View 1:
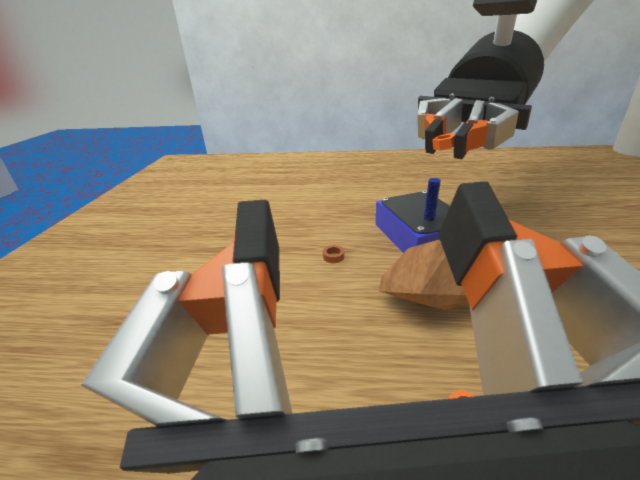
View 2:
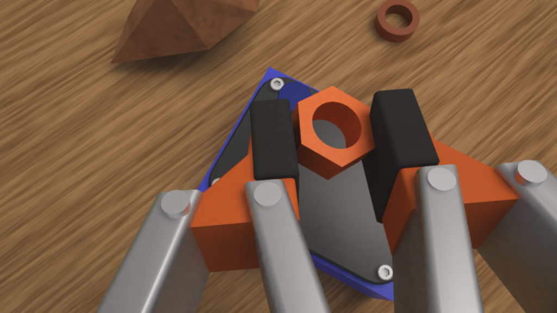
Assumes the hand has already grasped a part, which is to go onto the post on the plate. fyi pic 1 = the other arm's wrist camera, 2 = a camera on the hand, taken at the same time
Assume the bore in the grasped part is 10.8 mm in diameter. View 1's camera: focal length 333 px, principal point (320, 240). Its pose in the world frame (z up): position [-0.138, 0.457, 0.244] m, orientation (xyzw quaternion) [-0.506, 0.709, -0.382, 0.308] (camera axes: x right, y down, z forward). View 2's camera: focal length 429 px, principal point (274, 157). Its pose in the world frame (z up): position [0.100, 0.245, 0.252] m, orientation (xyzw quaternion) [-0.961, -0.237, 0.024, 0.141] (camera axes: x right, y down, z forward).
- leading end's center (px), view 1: (445, 147)
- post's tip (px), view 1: (434, 179)
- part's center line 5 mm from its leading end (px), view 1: (444, 141)
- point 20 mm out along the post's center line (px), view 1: (437, 155)
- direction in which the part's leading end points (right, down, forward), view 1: [0.27, 0.86, 0.43]
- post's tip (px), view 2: (294, 96)
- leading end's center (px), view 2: (323, 141)
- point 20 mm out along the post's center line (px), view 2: (300, 61)
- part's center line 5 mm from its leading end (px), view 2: (331, 131)
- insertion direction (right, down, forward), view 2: [-0.02, 0.28, 0.96]
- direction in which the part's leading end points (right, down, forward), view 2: [-0.23, 0.37, 0.90]
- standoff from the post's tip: 21.4 mm
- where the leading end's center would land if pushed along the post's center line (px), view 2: (313, 166)
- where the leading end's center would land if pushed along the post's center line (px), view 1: (441, 171)
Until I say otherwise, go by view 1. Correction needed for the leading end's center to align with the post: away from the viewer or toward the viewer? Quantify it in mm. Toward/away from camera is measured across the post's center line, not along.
toward, 20.5 mm
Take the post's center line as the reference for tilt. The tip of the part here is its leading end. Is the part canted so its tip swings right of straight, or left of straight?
Right
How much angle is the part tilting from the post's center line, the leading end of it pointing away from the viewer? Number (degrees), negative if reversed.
-0.3
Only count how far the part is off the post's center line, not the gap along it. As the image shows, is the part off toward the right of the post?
Yes
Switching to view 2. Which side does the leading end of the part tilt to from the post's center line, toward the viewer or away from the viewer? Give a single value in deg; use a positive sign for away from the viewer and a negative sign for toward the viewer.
-8.5
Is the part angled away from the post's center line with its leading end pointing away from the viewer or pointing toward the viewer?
toward
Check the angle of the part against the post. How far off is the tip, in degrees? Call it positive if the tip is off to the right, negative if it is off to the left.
-10.5°
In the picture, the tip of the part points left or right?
left
